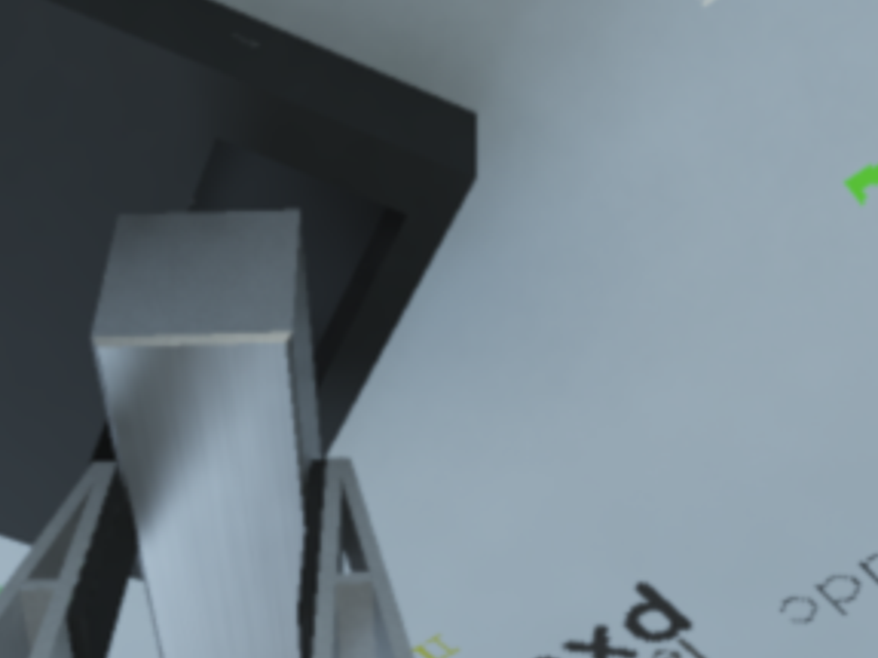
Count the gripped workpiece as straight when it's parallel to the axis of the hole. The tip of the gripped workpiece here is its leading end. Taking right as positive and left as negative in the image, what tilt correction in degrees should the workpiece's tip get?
4°

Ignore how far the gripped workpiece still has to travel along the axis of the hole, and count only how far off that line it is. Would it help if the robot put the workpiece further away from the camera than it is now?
Yes

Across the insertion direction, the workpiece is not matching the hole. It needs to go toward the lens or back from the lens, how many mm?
Back from the lens, 3.5 mm.

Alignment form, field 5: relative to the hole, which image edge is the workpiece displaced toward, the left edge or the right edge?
Right edge

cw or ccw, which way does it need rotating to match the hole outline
cw
